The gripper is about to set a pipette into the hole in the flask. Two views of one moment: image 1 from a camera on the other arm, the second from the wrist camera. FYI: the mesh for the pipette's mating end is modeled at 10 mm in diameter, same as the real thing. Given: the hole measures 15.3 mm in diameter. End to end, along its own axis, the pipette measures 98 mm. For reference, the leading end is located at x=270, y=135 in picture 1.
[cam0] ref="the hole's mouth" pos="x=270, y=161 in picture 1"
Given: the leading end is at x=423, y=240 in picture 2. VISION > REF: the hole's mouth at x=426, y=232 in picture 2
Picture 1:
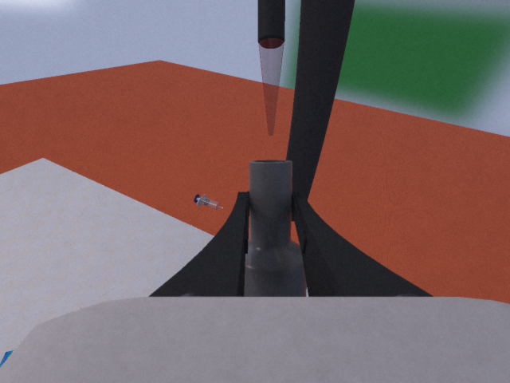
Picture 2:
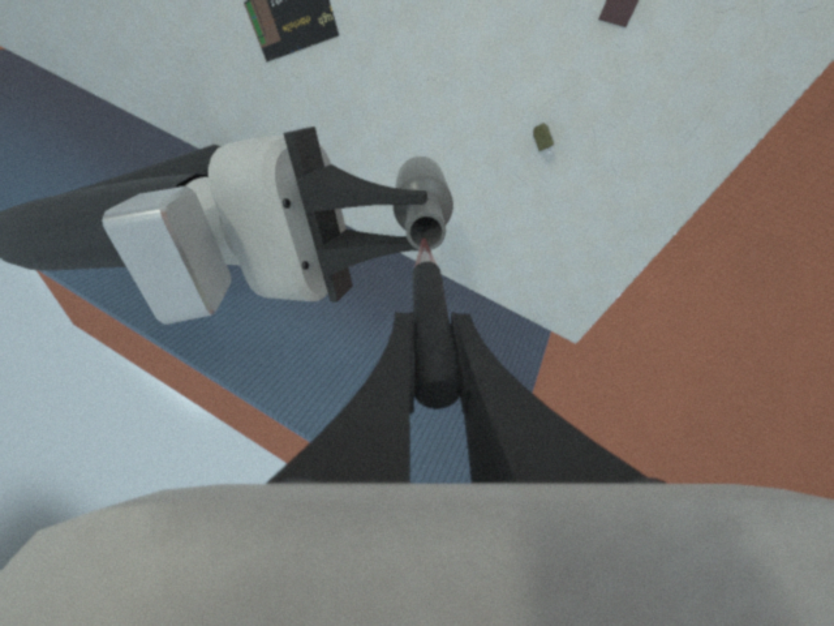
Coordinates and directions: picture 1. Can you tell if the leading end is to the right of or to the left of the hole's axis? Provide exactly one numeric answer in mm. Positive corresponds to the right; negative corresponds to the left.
0.1
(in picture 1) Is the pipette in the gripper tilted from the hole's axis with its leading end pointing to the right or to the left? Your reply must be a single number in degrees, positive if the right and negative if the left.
0.0
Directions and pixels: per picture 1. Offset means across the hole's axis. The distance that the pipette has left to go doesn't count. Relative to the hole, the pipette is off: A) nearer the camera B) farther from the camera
A
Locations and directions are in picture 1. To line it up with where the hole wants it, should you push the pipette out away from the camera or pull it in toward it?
Push out
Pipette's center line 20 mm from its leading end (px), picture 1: x=271, y=84
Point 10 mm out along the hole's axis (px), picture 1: x=270, y=137
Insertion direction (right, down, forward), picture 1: [0.01, 0.98, 0.19]
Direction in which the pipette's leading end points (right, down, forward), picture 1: [0.01, 0.98, 0.19]
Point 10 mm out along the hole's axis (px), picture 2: x=426, y=239
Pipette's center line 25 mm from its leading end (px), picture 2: x=425, y=262
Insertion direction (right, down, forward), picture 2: [-0.02, -0.52, 0.86]
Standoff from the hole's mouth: 10.8 mm
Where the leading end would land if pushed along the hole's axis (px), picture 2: x=422, y=232
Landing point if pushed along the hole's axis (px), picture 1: x=270, y=161
